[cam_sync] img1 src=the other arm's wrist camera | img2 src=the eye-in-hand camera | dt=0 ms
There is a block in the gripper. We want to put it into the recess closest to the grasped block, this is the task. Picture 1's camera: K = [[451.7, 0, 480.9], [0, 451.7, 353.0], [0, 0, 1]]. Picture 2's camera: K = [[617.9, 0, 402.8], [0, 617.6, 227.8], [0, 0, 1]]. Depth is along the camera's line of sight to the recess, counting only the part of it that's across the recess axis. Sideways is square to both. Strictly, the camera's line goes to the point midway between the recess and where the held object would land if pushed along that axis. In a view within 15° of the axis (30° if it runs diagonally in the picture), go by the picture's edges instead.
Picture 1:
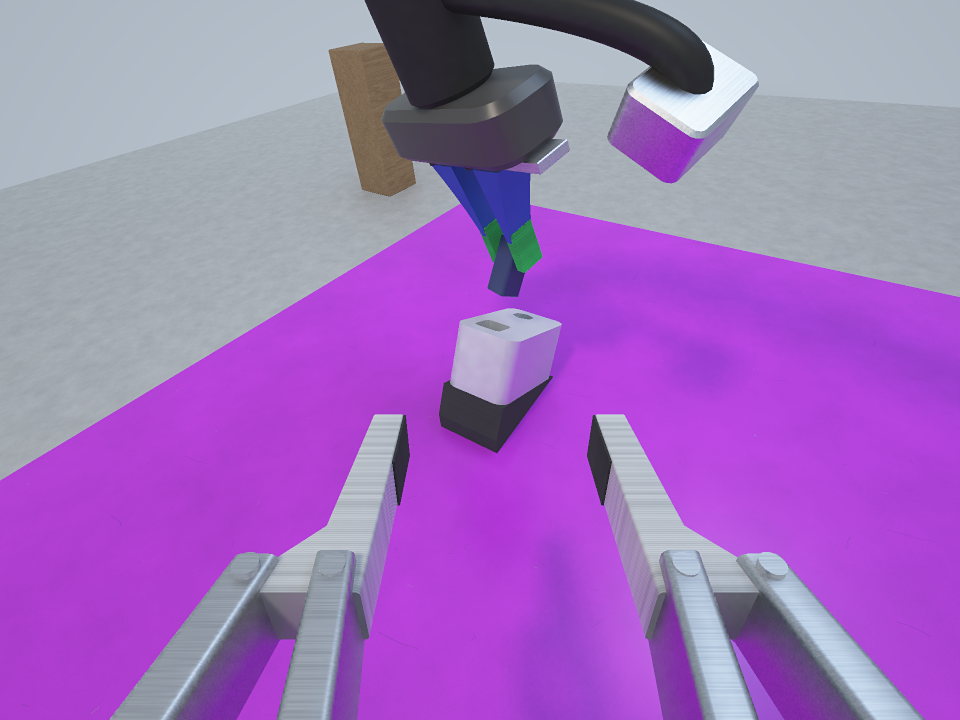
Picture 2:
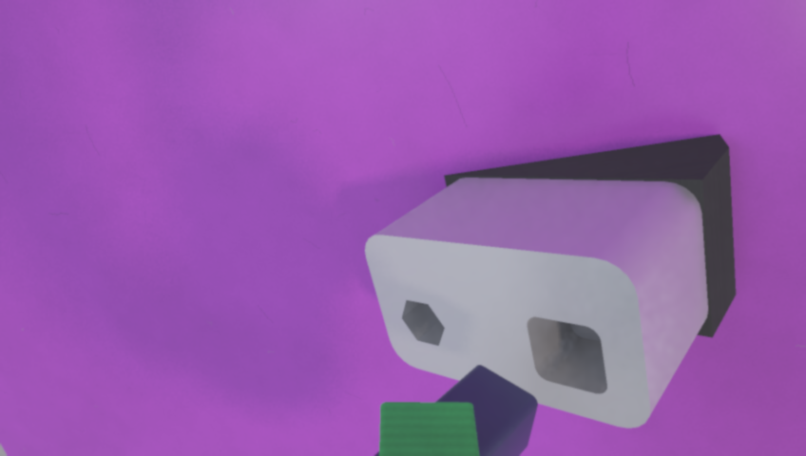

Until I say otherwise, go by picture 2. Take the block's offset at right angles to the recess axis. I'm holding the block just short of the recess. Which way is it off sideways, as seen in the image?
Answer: Left.
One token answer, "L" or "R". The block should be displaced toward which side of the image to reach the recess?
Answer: R
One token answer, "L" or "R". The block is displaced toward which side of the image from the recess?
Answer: L
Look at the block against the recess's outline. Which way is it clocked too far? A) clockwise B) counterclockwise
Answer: A
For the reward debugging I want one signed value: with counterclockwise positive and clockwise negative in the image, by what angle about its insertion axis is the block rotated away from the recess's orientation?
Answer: -19°
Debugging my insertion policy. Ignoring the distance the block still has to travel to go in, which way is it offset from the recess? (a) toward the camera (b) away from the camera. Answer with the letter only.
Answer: b
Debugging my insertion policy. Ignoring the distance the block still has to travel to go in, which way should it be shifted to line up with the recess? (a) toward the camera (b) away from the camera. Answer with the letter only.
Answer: a
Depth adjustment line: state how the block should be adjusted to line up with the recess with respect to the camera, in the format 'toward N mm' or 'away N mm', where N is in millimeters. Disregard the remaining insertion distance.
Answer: toward 3.1 mm
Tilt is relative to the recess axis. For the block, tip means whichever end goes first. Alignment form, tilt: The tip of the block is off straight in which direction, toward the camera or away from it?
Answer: The tip is off straight by 4° away from the camera.
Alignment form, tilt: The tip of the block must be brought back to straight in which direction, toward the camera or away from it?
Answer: The tip must be brought back 4° toward the camera.
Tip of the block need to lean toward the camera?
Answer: Yes
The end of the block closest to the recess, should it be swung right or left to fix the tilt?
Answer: It should be swung left.
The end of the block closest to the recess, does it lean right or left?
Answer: It leans right.
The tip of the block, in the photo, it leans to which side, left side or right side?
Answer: right
